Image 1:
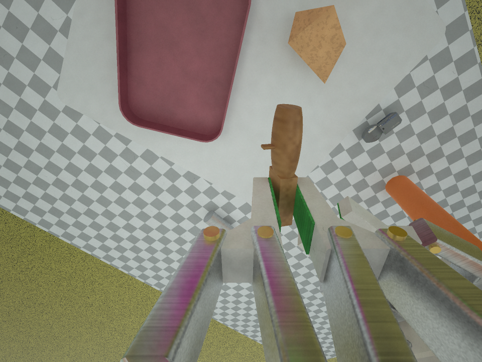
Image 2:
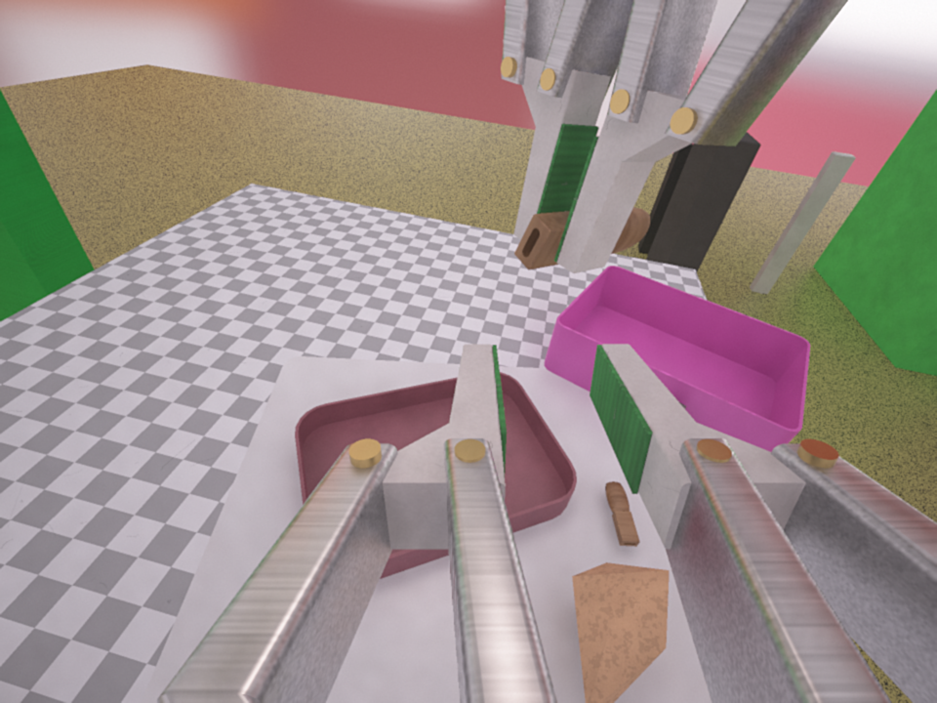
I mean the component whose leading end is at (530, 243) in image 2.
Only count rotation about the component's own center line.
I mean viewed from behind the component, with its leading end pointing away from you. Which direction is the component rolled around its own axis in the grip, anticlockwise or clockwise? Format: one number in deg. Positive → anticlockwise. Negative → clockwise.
+14
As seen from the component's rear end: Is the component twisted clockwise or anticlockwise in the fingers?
Anticlockwise
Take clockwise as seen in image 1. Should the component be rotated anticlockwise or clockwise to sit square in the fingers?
Clockwise
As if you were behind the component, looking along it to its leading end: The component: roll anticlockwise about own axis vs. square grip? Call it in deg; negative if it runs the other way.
+14
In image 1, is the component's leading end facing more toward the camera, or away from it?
Away
